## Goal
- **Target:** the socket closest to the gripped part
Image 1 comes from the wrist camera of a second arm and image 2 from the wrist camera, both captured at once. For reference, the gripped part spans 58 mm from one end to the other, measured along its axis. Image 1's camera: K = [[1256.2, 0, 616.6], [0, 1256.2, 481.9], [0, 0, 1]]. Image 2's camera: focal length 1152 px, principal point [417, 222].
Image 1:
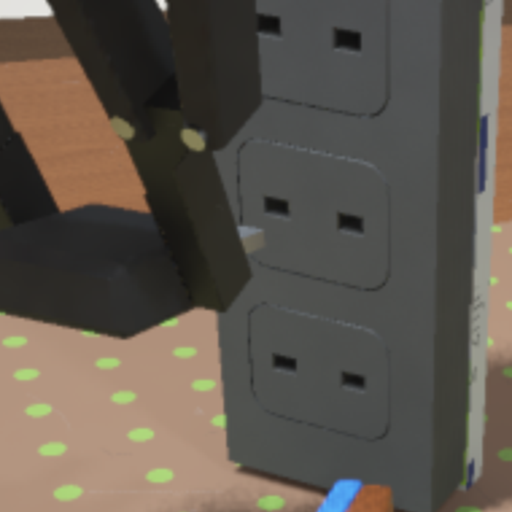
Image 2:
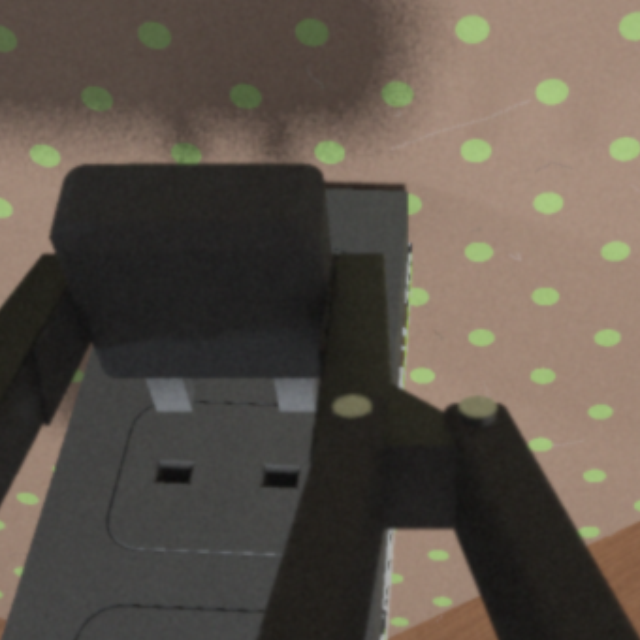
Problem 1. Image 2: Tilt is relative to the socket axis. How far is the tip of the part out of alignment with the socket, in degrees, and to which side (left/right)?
2 degrees, right
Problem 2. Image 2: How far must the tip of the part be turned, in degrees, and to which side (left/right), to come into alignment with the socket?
2 degrees, left
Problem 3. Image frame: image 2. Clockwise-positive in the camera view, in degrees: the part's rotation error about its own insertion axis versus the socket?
-3°
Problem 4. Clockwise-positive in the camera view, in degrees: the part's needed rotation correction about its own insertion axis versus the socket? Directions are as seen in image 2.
3°
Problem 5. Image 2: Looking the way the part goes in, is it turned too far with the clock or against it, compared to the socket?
Against it
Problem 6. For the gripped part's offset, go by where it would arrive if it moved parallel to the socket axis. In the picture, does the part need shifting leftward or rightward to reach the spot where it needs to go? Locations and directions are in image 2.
It needs shifting leftward.
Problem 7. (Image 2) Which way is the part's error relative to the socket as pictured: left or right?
Right
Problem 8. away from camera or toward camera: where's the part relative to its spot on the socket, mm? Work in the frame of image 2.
toward camera, 8 mm
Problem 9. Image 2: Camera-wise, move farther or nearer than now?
Farther
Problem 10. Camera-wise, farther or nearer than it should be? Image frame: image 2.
Nearer
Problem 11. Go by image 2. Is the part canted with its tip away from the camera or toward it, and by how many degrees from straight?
Tip away from the camera, 6°
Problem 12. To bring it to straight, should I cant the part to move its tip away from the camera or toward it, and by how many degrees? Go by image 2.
Tip toward the camera, 6°
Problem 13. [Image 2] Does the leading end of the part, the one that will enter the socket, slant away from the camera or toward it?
away
